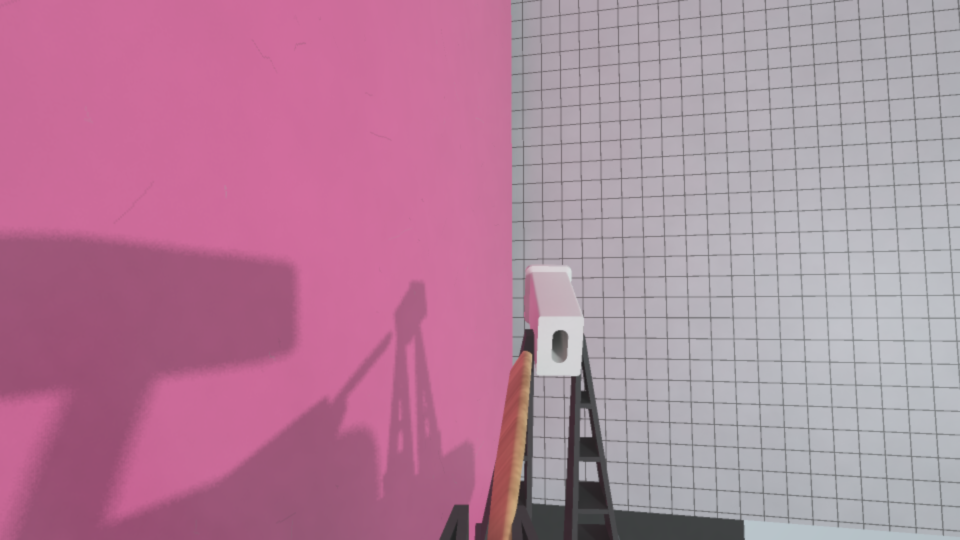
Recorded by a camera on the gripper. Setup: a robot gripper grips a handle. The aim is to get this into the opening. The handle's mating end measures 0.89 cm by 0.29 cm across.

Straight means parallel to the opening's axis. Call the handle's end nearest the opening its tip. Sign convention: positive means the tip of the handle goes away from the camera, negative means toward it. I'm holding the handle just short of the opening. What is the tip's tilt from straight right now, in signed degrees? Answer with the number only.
4.8
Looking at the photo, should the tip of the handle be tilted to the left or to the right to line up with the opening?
To the left.
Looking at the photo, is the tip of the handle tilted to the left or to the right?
To the right.
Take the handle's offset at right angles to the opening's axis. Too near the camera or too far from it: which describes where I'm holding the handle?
Too far from it.
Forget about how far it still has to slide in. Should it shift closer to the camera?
Yes
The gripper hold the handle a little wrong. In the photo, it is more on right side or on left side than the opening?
Left side
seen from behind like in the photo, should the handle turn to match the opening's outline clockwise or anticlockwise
anticlockwise
